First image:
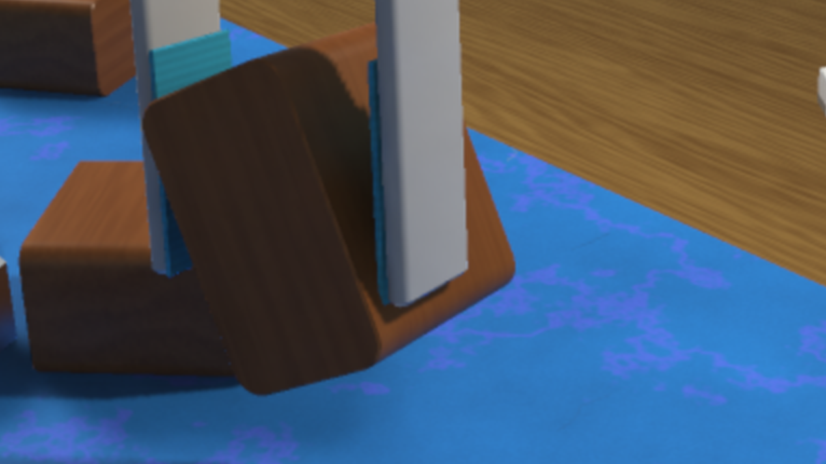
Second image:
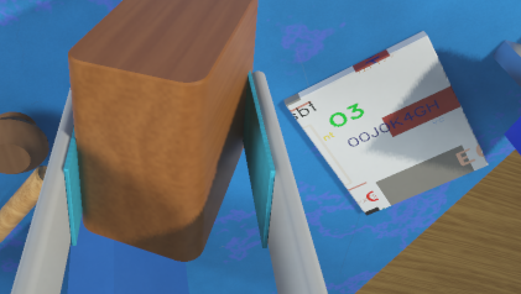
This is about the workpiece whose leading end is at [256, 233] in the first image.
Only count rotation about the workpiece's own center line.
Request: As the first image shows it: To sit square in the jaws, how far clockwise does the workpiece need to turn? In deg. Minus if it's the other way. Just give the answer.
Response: 21

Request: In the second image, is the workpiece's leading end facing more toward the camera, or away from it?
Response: Away
